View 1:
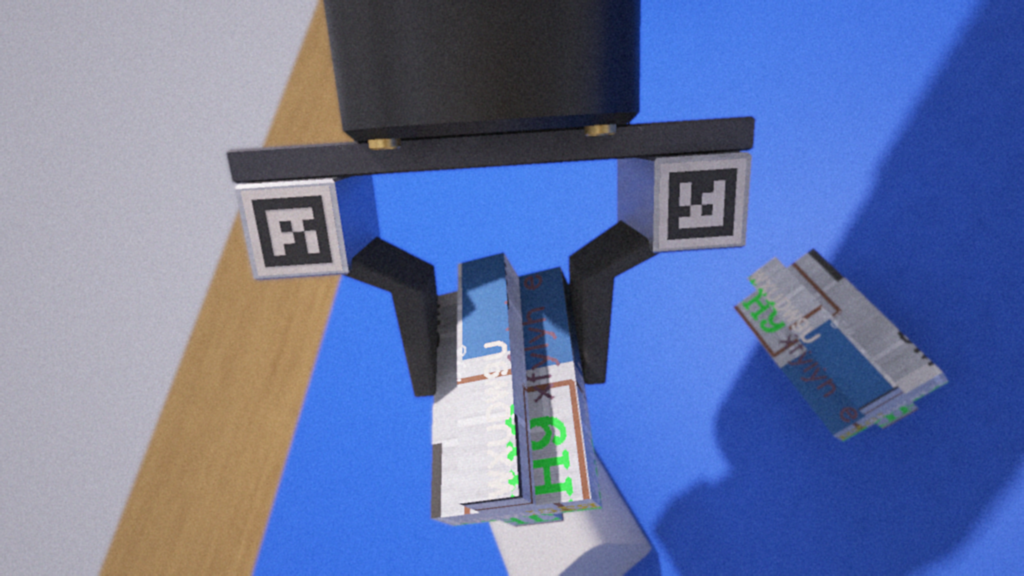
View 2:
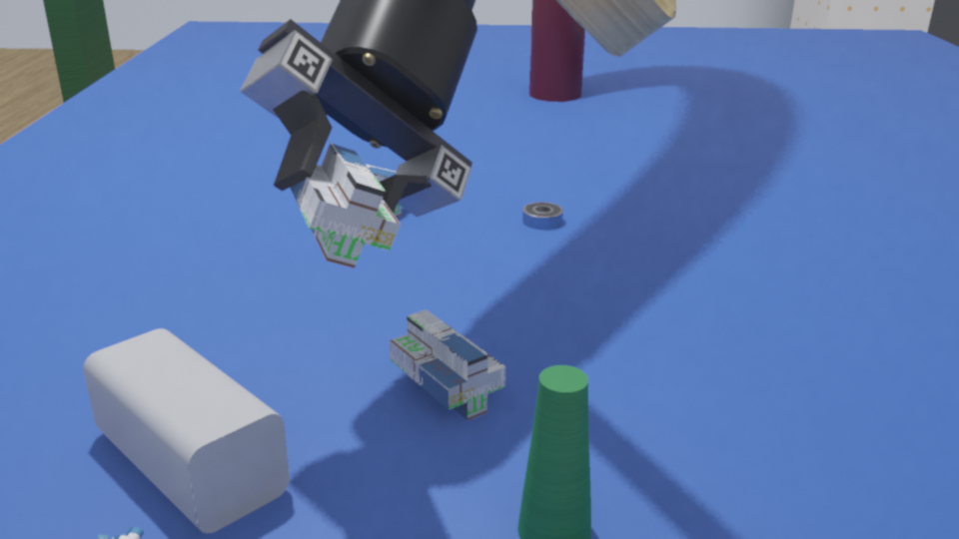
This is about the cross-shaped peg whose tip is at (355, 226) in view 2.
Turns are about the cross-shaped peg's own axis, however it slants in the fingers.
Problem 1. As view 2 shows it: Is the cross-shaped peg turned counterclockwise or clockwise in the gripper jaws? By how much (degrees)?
17 deg counterclockwise
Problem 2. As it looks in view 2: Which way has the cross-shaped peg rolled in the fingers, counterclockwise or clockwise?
counterclockwise
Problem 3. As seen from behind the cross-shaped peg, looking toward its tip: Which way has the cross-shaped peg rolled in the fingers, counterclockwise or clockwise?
clockwise
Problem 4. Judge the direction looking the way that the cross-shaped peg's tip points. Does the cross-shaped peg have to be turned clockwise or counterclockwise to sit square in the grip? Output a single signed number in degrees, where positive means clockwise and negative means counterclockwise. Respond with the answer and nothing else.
-17
